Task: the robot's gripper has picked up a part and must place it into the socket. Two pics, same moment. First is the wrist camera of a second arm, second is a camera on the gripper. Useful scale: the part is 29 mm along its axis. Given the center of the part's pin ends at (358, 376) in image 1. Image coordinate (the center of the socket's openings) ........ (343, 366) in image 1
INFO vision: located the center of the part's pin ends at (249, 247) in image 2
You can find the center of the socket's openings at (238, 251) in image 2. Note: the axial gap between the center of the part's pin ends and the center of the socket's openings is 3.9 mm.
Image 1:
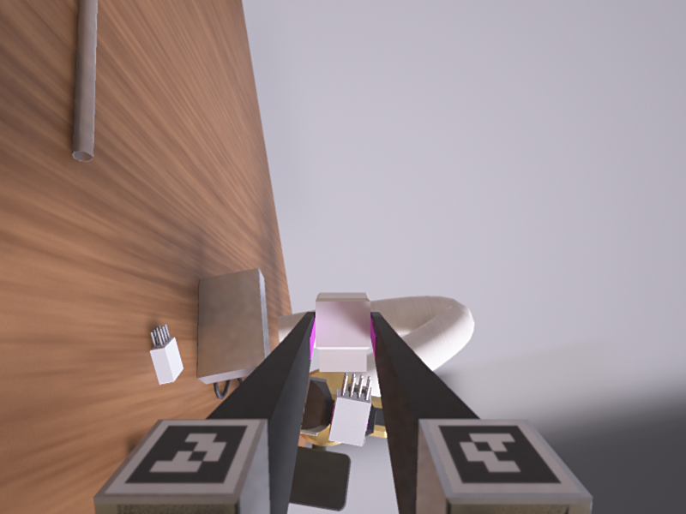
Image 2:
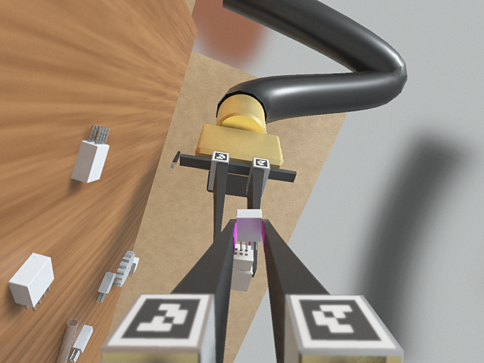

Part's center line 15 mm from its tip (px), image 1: (351, 408)
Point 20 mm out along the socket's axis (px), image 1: (343, 410)
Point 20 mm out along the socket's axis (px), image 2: (243, 229)
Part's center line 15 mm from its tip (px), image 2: (249, 230)
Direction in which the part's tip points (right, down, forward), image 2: [0.02, 0.83, 0.56]
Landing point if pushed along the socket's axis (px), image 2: (248, 251)
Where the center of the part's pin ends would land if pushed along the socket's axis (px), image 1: (358, 367)
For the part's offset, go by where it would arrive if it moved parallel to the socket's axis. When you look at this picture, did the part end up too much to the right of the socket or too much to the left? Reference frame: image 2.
right
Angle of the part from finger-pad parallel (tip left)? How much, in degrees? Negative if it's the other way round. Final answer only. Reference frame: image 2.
0
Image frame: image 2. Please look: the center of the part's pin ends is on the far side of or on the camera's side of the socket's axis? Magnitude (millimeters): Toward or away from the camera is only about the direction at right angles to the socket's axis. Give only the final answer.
2.5 mm to the far side
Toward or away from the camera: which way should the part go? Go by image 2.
Toward the camera
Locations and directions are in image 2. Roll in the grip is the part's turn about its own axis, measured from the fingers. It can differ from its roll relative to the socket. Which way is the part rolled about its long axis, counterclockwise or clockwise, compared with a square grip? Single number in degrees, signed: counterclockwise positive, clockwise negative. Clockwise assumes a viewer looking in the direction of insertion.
0
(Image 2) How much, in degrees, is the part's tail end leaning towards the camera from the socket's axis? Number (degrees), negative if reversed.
2
